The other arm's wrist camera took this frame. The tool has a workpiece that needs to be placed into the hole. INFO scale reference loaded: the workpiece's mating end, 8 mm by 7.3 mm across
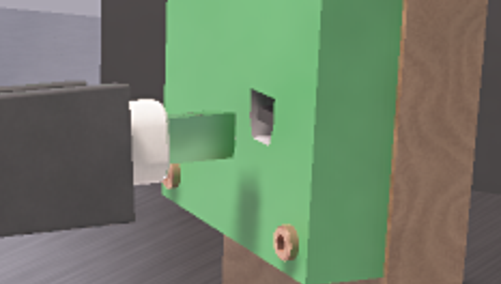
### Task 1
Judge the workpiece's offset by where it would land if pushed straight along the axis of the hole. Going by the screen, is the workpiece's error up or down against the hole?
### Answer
The error is down on the screen.
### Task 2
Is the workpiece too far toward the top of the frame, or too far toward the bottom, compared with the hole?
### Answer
Too far toward the bottom
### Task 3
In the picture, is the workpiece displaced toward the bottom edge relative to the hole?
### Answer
Yes
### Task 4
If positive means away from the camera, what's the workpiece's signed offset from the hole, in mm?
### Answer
+2.8 mm
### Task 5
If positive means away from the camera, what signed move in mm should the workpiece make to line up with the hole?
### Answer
-2.8 mm
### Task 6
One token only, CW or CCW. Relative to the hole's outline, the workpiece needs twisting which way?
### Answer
CW
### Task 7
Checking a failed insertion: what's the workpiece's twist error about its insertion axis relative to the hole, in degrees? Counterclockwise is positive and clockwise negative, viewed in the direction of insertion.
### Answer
9°
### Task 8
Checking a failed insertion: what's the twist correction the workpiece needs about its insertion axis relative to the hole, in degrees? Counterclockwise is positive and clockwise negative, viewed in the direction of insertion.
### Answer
-9°
